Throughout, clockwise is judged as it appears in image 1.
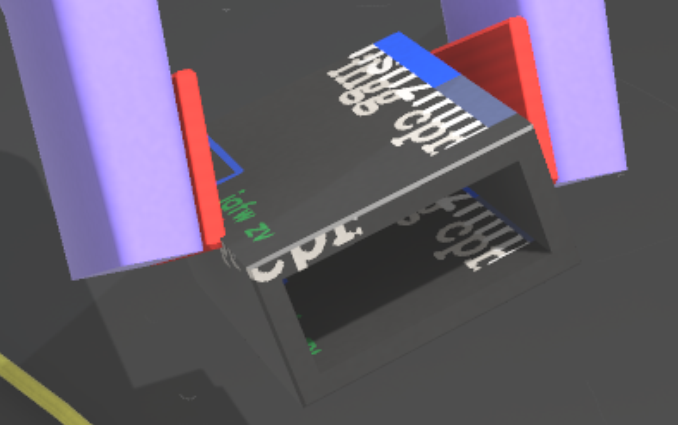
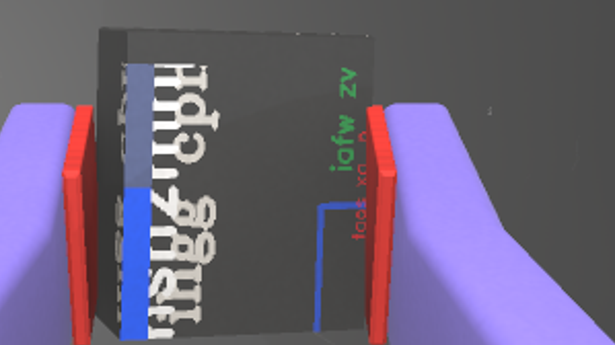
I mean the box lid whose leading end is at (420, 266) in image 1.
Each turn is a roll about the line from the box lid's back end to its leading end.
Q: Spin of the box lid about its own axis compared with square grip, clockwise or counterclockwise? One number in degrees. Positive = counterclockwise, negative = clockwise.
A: 17
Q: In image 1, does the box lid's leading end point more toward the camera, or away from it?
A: Toward
